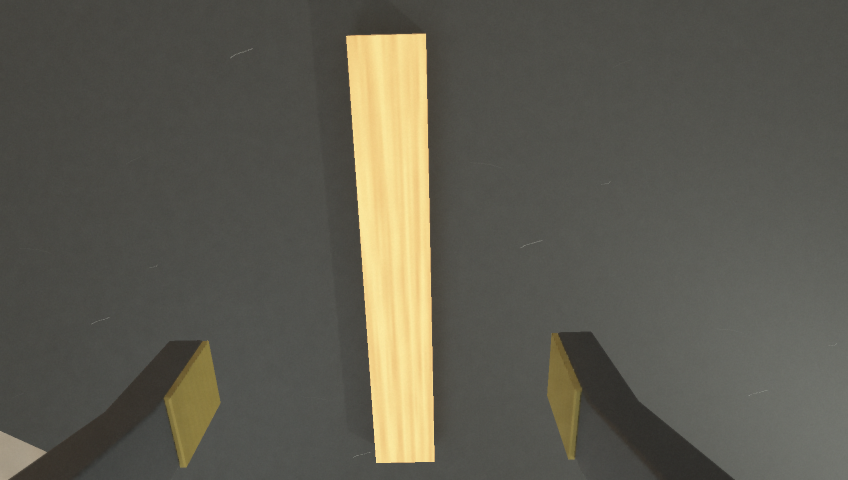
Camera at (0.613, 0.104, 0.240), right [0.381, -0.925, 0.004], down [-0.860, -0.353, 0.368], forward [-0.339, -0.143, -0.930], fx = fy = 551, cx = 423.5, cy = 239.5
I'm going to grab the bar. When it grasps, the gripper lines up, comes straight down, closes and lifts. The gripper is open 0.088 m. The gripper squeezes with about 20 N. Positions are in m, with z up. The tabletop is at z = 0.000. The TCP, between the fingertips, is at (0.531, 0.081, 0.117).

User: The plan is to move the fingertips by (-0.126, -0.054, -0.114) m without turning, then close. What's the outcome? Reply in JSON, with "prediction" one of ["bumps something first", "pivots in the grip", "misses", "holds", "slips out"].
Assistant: {"prediction": "holds"}

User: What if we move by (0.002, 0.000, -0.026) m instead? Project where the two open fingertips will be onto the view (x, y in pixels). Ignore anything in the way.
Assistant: (245, 318) and (533, 312)

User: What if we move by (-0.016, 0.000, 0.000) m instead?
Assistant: (200, 416) and (522, 410)

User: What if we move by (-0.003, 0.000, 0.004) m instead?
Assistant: (206, 391) and (546, 384)

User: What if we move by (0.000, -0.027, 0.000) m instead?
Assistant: (313, 403) and (638, 396)
